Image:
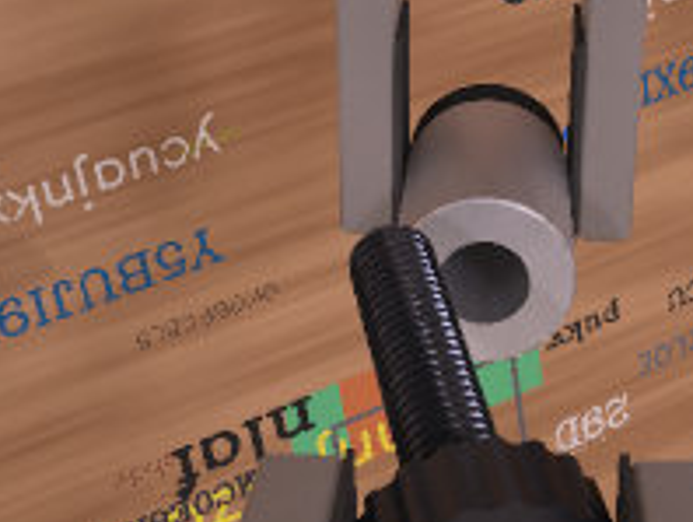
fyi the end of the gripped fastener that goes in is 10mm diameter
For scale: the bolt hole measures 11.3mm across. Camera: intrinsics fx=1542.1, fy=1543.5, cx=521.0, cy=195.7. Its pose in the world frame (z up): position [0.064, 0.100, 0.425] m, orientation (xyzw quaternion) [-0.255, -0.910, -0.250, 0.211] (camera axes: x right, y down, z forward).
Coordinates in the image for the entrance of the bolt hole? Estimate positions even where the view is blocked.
(483, 283)

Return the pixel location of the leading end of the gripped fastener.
(390, 258)

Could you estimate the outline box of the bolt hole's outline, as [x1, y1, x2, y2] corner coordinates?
[437, 242, 530, 323]

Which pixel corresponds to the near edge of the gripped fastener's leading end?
(394, 222)

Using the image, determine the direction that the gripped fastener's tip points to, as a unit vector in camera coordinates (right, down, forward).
[-0.24, -0.54, 0.81]

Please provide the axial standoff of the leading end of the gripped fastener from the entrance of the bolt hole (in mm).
9.3 mm

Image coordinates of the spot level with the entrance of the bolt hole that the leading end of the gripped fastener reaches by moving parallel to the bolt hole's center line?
(396, 222)

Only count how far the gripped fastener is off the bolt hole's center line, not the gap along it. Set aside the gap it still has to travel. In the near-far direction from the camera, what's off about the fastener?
It's too near the camera.

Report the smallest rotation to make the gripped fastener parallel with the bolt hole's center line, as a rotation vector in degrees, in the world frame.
[12, 9, -4]

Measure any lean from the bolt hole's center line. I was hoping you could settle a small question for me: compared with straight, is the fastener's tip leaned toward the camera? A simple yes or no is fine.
Yes

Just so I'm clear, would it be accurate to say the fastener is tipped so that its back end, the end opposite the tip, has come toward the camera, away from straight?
No

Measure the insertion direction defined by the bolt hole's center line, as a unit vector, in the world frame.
[-0.47, 0.19, -0.86]

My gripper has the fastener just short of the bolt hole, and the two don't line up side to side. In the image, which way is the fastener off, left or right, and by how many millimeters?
Left, 11.1 mm

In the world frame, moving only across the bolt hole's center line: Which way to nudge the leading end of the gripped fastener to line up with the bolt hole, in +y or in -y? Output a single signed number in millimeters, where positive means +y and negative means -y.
+11.2

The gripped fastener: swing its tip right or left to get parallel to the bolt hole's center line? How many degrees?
right, 14°

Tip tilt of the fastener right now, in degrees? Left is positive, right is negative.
+14°
